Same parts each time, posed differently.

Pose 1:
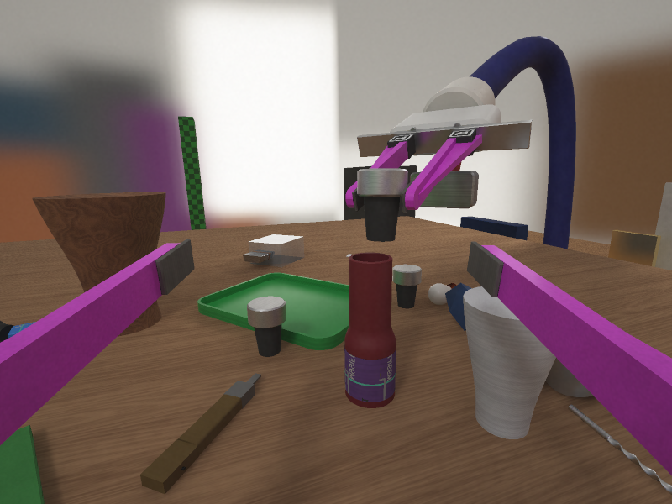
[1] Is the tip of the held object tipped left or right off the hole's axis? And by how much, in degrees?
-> left, 1°

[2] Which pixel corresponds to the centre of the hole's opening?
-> (370, 257)

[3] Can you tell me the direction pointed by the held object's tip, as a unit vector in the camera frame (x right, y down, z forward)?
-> [0.00, 0.98, 0.19]

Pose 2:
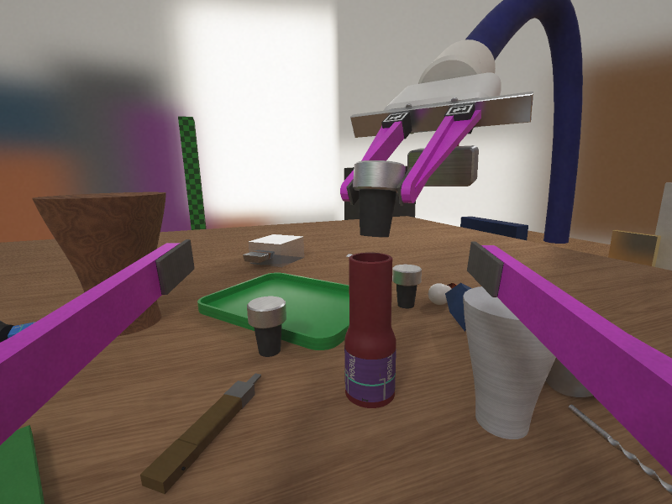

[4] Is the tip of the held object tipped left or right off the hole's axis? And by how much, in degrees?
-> left, 4°

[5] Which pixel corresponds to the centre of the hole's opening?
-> (370, 257)

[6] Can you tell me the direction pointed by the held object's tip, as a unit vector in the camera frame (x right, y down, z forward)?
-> [-0.06, 0.99, 0.12]

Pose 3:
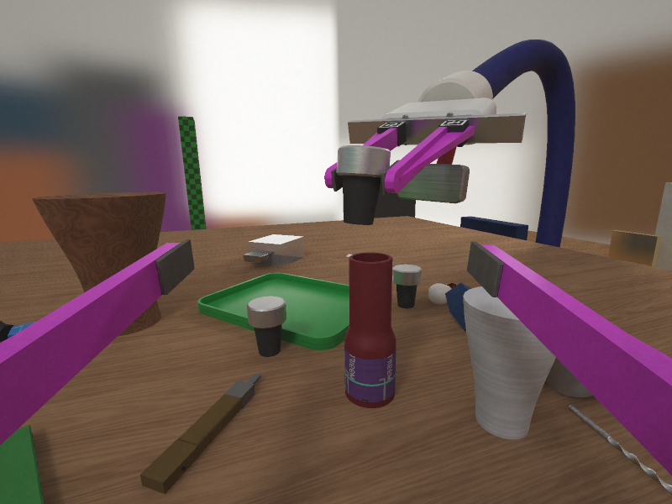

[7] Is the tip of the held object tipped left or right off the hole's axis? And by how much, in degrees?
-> left, 5°

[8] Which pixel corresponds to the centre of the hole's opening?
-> (370, 257)

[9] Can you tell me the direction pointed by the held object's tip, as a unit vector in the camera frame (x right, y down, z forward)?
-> [-0.07, 0.98, 0.19]

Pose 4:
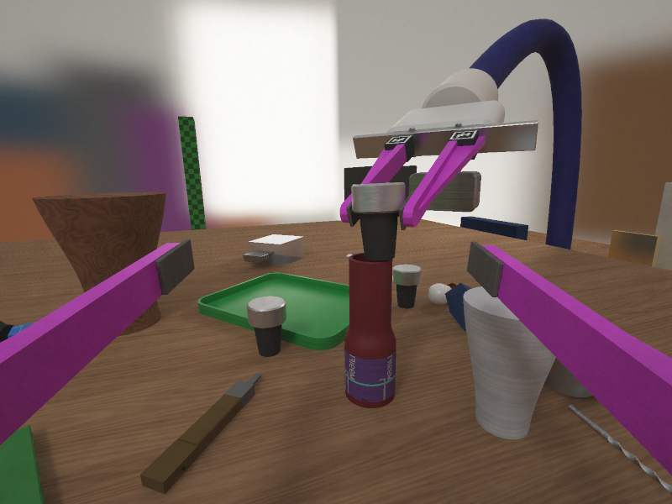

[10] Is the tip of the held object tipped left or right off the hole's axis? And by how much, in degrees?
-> right, 2°

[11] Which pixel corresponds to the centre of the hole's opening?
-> (370, 257)

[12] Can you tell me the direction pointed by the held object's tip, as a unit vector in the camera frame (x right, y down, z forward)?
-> [0.05, 0.98, 0.20]

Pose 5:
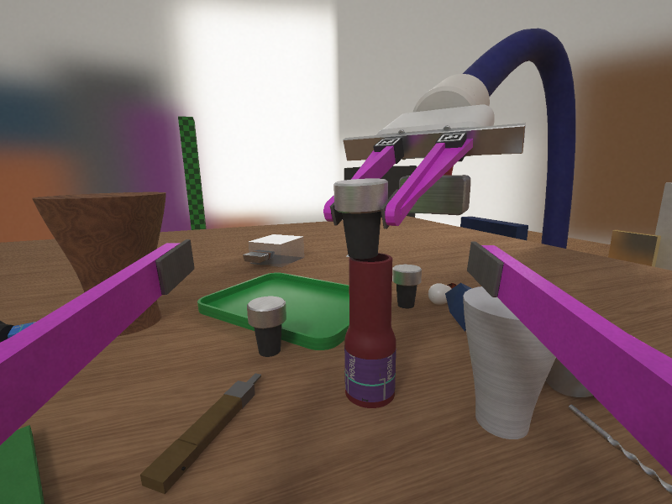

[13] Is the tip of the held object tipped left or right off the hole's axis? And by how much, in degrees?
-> right, 2°

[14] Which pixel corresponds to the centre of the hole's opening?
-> (370, 257)

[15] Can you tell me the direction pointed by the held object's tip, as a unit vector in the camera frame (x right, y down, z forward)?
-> [0.06, 0.96, 0.29]

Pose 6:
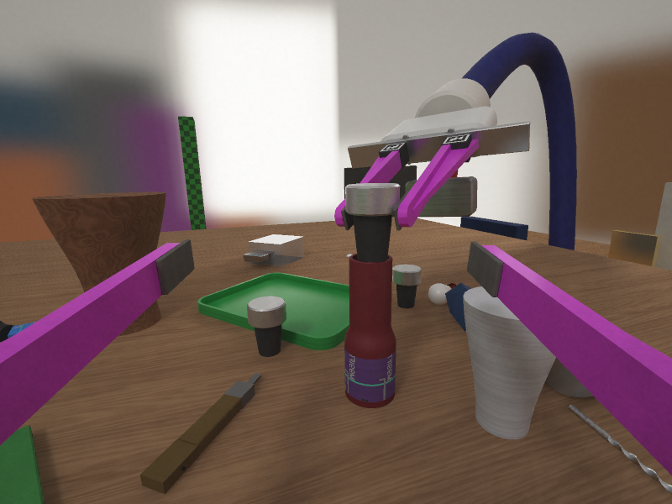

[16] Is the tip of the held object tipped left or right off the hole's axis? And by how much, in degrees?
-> 0°

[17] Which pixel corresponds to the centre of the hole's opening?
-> (370, 257)

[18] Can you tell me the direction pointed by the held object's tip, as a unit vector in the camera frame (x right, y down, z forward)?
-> [0.03, 0.97, 0.25]

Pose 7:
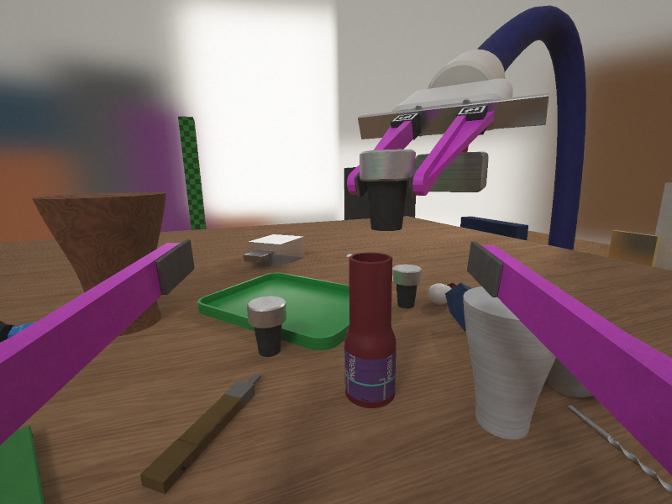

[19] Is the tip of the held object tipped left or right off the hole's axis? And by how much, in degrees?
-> 0°

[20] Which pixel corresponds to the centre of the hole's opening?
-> (370, 257)

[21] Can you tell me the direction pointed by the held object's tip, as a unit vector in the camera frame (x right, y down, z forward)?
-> [0.02, 0.97, 0.22]

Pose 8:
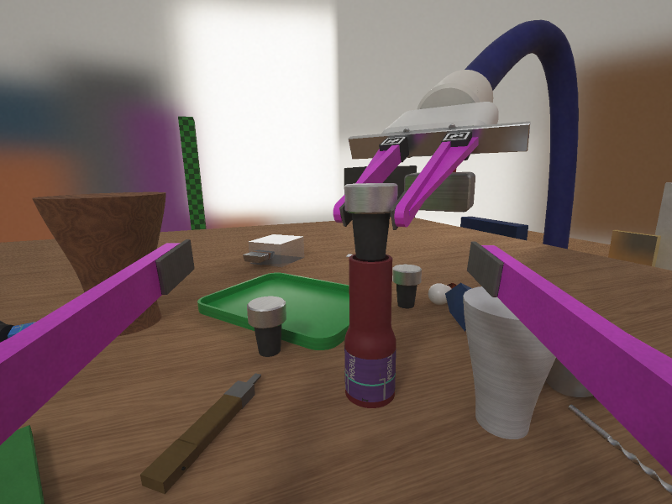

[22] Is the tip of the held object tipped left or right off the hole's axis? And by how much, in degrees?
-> 0°

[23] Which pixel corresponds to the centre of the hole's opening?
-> (370, 257)

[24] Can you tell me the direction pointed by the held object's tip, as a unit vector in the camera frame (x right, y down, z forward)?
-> [0.02, 0.97, 0.23]
